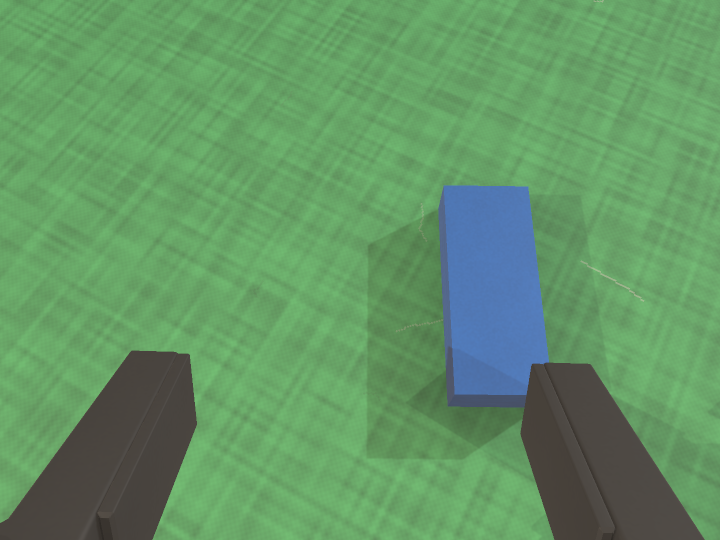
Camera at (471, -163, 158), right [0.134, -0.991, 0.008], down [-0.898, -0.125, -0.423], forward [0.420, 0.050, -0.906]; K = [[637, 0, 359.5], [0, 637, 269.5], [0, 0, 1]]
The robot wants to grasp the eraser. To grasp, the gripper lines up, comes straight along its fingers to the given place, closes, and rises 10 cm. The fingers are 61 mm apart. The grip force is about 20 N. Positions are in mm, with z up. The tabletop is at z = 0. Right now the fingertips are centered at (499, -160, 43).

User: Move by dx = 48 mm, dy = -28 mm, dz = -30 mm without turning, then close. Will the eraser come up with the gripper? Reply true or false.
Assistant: true

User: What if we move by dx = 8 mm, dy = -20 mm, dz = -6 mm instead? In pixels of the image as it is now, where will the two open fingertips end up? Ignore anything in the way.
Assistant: (309, 369) and (619, 378)

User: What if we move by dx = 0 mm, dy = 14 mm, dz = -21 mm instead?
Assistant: (152, 405) and (436, 413)

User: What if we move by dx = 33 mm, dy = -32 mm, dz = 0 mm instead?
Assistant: (385, 251) and (685, 260)
